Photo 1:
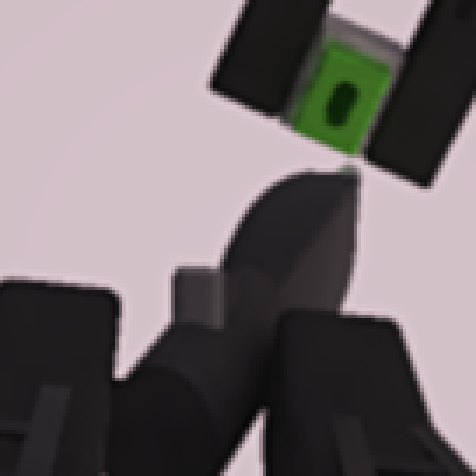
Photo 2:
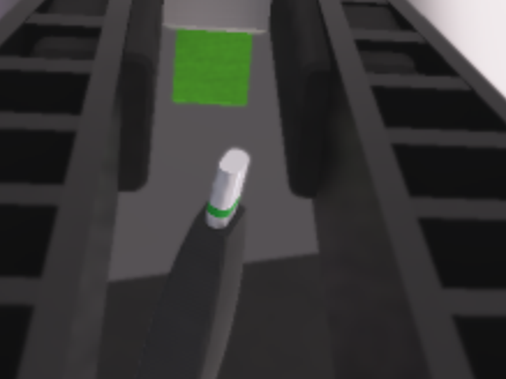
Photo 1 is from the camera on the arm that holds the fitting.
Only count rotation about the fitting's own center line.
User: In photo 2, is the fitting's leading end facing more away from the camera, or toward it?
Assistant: Toward
